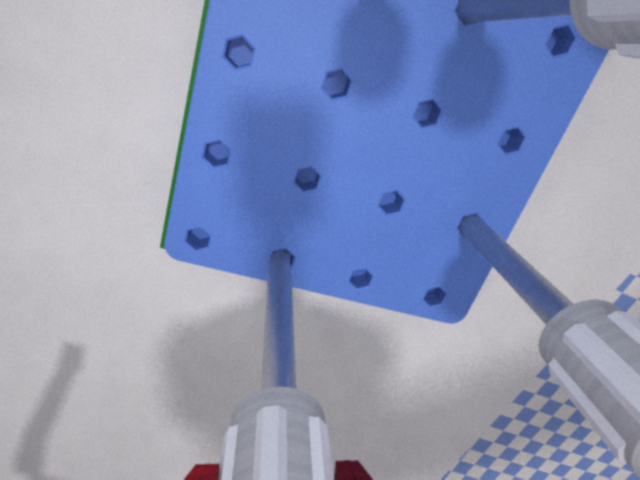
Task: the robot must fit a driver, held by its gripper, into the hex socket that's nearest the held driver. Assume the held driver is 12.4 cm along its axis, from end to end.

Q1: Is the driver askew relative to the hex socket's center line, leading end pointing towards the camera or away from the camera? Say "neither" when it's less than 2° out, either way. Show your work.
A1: If it were straight, the driver would be seen about 27° from end-on
It's seen about 27° from end-on
Its tail end leans 27 - 27 = 0°
Answer: neither
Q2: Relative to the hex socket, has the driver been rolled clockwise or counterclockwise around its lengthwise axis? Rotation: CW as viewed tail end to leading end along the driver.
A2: counterclockwise
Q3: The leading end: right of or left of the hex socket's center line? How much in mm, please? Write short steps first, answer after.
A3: Leading end at (279, 259), hex socket at (282, 260)
Gap along the axis ≈ 0.1 mm
Pushed straight in, it lands at (279, 259)
Its miss has a component of 2.4 px left
Scale that way ≈ 2.35 px/mm
Offset = 2.4 / 2.35 = 1.0 mm
Answer: left, 1.0 mm
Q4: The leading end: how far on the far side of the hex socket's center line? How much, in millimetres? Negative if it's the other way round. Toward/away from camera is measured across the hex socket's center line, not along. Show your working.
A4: Leading end at (279, 259), hex socket at (282, 260)
Gap along the axis ≈ 0.1 mm
Pushed straight in, it lands at (279, 259)
Its miss has a component of 1.1 px towards the camera
Scale that way ≈ 2.09 px/mm
Offset = 1.1 / 2.09 = 0.5 mm
Answer: -0.5
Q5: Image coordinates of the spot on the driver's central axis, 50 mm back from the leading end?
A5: (279, 331)
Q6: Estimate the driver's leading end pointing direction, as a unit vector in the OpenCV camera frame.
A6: [-0.06, -0.43, 0.90]
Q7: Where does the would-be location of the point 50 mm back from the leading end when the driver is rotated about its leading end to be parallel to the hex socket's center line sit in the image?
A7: (279, 331)
